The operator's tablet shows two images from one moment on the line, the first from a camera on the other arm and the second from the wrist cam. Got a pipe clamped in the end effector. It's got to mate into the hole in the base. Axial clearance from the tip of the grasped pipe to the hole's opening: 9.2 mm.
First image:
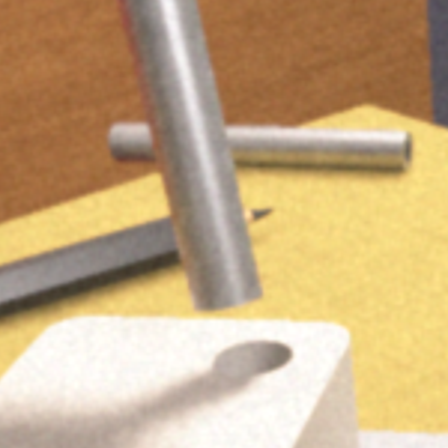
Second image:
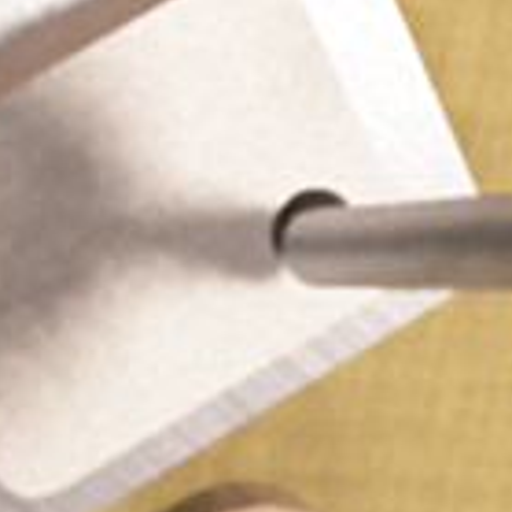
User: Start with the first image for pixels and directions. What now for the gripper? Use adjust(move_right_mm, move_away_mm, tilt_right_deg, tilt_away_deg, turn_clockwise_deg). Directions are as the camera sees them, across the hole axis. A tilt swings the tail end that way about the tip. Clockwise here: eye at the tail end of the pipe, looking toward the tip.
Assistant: adjust(2.2, 1.7, 5, -14, 0)
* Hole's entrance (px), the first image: (253, 357)
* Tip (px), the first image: (228, 302)
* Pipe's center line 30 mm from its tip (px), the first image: (172, 66)
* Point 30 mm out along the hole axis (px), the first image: (223, 141)
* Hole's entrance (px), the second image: (314, 231)
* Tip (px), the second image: (318, 248)
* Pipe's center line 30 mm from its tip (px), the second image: (444, 244)
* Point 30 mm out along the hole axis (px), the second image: (410, 294)
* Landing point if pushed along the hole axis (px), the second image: (293, 231)
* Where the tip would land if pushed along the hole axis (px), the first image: (238, 365)
